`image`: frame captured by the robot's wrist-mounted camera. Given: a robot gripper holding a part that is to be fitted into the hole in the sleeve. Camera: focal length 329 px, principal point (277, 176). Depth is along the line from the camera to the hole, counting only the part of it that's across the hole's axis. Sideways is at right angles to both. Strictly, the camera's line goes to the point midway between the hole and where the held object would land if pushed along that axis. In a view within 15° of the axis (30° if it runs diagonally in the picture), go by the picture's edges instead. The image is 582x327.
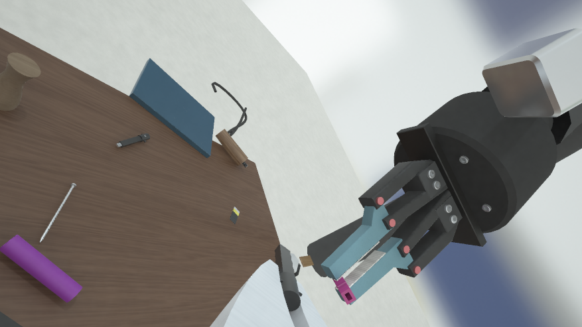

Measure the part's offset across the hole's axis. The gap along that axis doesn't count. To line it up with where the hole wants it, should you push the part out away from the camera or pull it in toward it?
Push out

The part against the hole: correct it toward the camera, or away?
away

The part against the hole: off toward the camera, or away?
toward the camera

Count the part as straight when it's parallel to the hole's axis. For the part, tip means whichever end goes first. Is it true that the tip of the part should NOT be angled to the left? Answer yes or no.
no

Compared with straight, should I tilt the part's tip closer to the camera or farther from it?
Closer to the camera.

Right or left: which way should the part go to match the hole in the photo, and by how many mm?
Right, 19.1 mm
